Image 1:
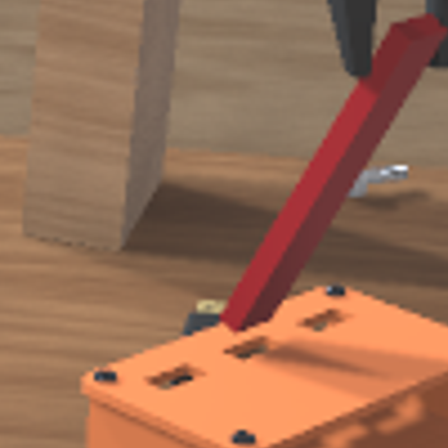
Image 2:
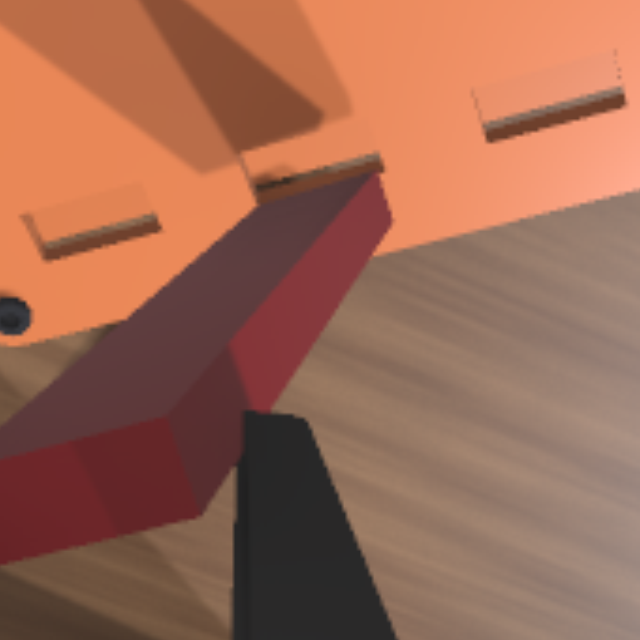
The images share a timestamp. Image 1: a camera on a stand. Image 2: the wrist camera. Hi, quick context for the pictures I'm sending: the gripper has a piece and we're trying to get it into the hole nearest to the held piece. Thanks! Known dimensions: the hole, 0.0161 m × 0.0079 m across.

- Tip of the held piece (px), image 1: [245, 318]
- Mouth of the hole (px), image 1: [253, 347]
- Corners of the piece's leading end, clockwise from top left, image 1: [218, 317], [255, 303], [271, 320], [234, 334]
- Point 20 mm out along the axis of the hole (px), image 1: [257, 274]
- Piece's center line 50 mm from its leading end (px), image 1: [330, 177]
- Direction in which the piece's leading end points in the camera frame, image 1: [-0.34, 0.69, 0.63]
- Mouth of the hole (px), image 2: [310, 163]
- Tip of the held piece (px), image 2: [325, 213]
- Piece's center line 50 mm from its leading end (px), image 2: [236, 311]
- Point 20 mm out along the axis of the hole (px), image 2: [311, 265]
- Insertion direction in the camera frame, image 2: [0.07, -0.64, 0.77]
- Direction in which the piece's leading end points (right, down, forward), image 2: [0.25, -0.23, 0.94]
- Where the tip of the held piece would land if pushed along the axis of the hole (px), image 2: [324, 177]
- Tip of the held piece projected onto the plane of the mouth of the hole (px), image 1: [243, 345]
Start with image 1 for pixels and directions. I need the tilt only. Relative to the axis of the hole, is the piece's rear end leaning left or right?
Right
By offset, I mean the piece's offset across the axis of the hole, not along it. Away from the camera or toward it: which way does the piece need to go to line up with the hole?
toward
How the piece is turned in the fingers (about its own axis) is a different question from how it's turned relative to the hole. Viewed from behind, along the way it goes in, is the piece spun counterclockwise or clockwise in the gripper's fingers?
counterclockwise
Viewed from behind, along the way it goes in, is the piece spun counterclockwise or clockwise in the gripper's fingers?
counterclockwise
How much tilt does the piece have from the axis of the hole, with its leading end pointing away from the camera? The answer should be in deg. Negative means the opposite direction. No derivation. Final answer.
+18
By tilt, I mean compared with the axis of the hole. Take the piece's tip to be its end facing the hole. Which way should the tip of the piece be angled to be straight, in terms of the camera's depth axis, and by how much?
Toward the camera, 18°
